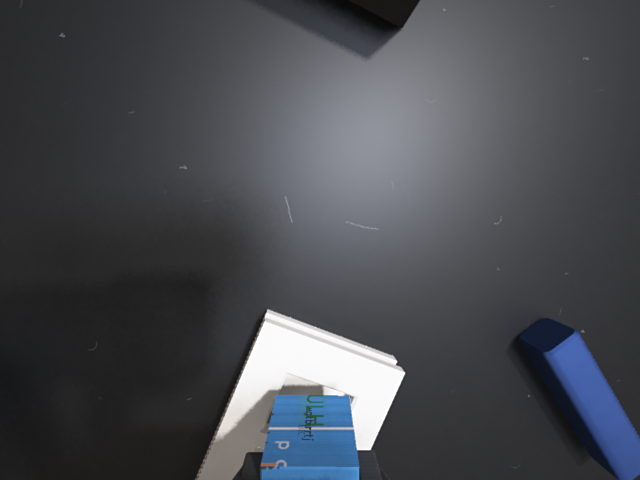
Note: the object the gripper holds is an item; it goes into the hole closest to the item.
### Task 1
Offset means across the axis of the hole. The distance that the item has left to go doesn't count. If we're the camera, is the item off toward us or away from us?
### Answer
toward us
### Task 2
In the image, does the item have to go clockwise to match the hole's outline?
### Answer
Yes.
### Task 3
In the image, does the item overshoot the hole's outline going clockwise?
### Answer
No.
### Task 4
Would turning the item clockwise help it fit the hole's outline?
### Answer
Yes.
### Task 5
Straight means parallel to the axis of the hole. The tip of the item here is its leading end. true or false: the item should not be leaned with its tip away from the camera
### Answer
false
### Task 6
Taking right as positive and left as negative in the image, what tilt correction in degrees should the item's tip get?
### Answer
-6.0°
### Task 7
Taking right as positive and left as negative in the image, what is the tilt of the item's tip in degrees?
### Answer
6.0°
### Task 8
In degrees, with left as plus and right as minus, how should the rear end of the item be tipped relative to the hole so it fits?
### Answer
-6.0°
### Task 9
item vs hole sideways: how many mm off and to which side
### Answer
0.7 mm, right
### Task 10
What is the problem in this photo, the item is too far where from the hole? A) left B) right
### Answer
B
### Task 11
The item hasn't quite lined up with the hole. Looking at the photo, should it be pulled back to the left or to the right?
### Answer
It should be pulled back to the left.
